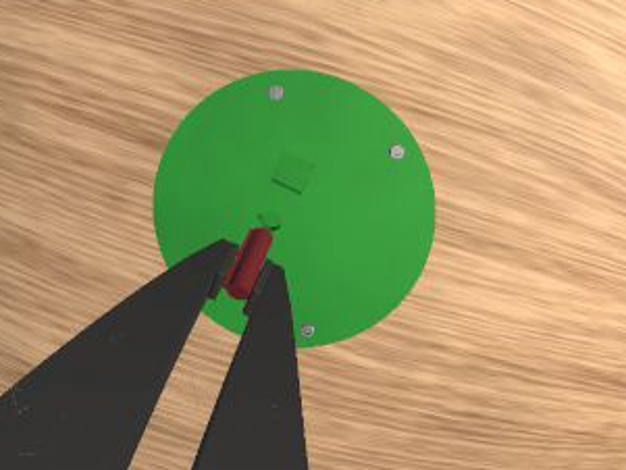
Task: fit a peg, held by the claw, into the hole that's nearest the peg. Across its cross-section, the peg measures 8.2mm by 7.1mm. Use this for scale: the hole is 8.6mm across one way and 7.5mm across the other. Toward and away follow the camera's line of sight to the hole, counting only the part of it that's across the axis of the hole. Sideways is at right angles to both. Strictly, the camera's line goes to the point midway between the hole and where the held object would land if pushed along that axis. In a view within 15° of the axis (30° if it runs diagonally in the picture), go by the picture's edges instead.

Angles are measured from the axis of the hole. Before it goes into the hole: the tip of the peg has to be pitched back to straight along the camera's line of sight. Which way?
Away from the lens
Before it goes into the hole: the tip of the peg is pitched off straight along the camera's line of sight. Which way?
Toward the lens
